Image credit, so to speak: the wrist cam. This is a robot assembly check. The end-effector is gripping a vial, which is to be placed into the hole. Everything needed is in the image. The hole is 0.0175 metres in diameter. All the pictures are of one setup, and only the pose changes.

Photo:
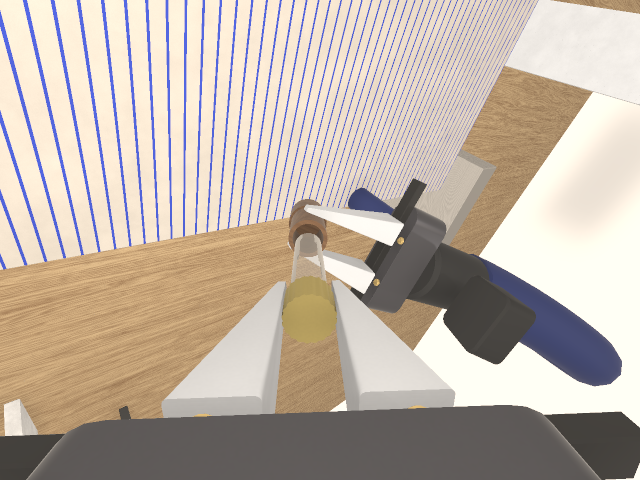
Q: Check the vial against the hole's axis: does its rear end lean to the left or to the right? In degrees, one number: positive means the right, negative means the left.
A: 0
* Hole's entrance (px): (308, 238)
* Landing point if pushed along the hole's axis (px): (308, 238)
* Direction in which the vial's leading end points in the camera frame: [-0.04, -0.30, 0.95]

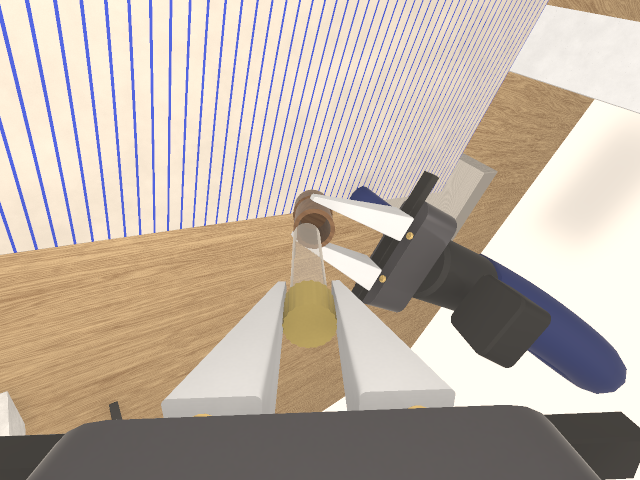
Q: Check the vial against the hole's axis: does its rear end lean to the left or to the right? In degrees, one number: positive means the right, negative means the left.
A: 0
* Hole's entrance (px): (314, 229)
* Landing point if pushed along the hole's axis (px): (306, 233)
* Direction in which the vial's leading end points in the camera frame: [-0.05, -0.41, 0.91]

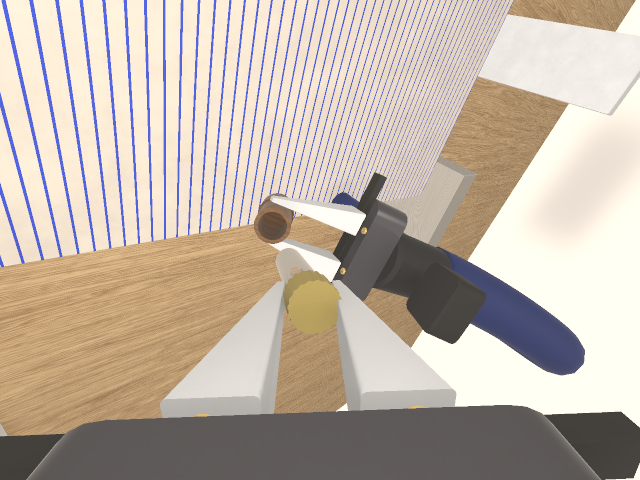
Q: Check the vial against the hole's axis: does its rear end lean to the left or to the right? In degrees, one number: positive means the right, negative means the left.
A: 6
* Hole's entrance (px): (272, 226)
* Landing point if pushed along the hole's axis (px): (289, 246)
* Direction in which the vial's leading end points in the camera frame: [-0.21, -0.13, 0.97]

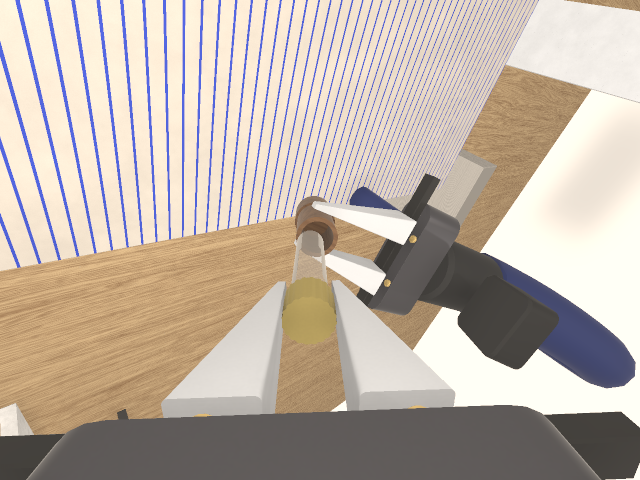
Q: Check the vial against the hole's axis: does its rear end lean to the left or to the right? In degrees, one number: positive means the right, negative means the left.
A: -2
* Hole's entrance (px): (317, 237)
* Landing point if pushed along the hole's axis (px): (310, 242)
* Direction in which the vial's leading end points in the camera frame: [-0.02, -0.33, 0.94]

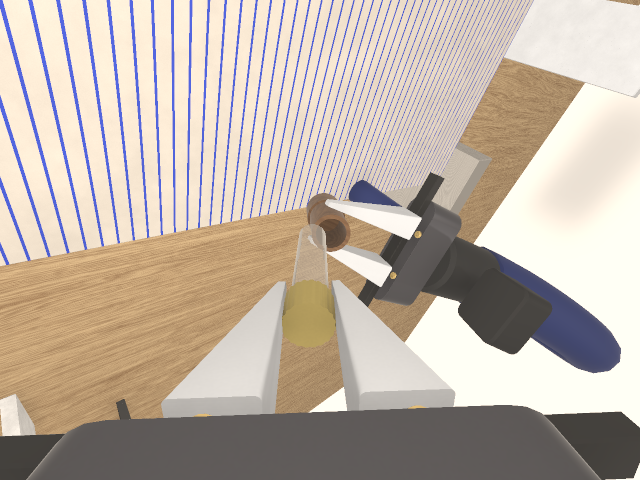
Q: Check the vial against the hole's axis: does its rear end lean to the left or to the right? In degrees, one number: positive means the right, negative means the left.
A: -4
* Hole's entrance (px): (331, 233)
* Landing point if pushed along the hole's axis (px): (311, 229)
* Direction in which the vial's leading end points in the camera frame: [0.00, -0.40, 0.92]

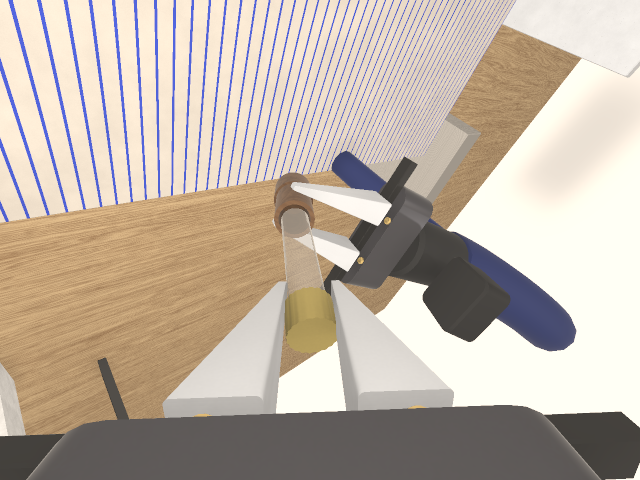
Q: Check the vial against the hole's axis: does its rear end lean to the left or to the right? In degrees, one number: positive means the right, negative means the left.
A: 3
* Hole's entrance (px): (294, 219)
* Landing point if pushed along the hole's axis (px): (294, 212)
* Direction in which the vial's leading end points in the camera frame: [-0.15, -0.56, 0.81]

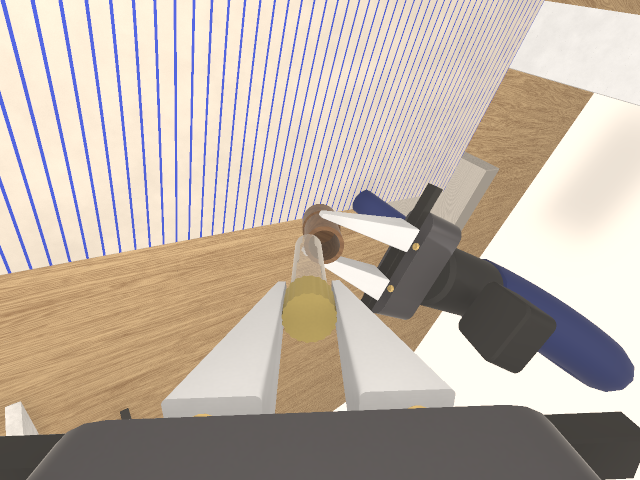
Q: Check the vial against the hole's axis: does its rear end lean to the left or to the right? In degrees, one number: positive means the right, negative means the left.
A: 0
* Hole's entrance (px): (324, 245)
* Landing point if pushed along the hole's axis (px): (308, 242)
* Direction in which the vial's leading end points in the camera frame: [-0.04, -0.29, 0.96]
